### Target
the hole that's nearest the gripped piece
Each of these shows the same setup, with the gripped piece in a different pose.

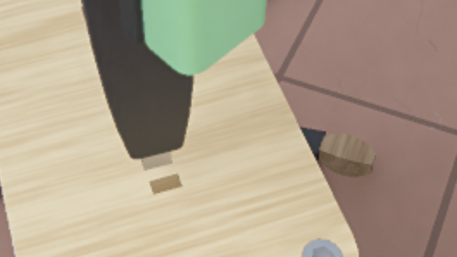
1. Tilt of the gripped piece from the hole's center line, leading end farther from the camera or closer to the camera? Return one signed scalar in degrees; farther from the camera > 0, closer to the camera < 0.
0
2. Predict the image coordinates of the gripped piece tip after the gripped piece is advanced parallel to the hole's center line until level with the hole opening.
(158, 184)

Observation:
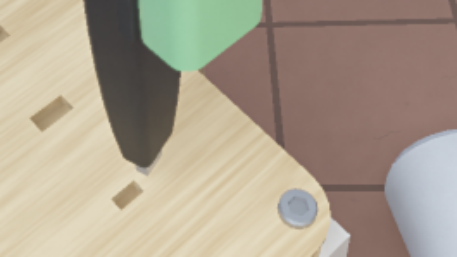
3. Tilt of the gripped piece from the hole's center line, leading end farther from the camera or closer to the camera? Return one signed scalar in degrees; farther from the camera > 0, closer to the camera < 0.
-5
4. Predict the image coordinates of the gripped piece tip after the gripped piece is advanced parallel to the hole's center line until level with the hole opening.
(148, 179)

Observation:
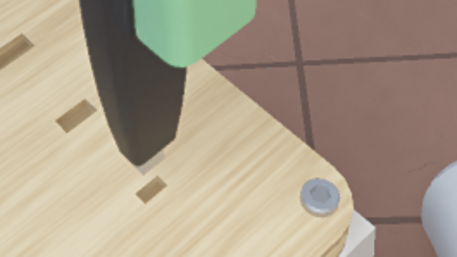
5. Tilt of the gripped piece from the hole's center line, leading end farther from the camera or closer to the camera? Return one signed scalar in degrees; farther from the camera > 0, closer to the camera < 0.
0
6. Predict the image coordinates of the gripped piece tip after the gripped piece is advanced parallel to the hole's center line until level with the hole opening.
(151, 189)

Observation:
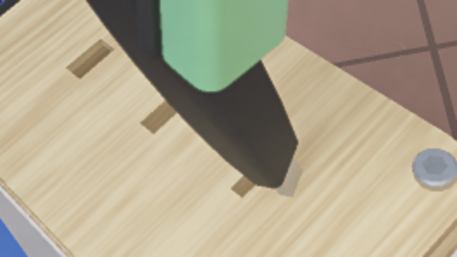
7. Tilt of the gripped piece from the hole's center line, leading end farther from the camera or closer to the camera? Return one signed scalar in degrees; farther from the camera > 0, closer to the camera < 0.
-5
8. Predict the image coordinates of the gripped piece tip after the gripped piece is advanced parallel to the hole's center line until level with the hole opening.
(292, 185)

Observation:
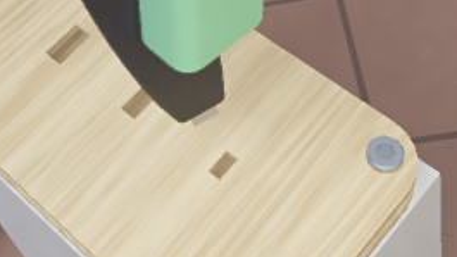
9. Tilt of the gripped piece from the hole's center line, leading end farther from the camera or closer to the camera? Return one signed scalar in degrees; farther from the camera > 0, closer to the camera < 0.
+4
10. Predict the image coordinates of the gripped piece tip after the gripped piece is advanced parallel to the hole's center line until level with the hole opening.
(211, 155)
